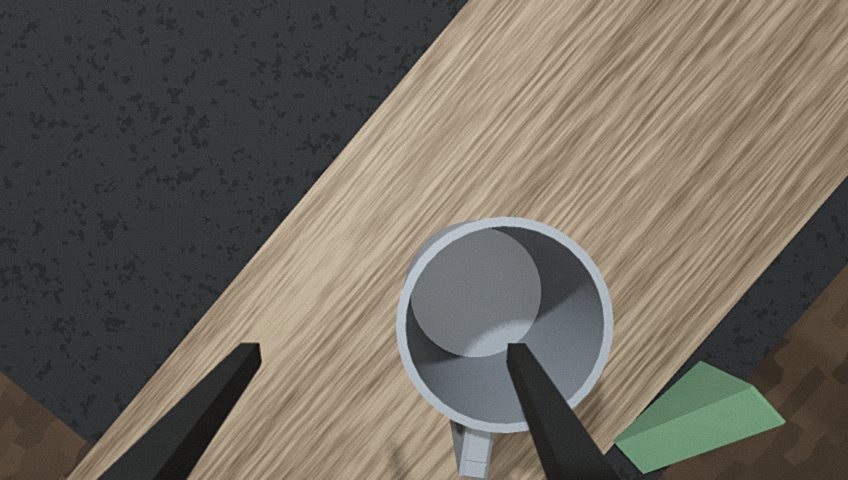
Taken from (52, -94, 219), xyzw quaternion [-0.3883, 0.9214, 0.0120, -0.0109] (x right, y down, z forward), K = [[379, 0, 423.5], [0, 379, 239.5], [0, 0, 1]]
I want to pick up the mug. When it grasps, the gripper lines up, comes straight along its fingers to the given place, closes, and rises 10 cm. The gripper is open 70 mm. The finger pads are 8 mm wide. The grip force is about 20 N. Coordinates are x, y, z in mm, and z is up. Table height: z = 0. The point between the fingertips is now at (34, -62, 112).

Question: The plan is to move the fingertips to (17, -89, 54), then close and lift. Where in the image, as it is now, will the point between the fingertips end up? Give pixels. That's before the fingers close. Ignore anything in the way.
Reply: (468, 293)

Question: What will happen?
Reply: It's held firmly, and lifts cleanly.
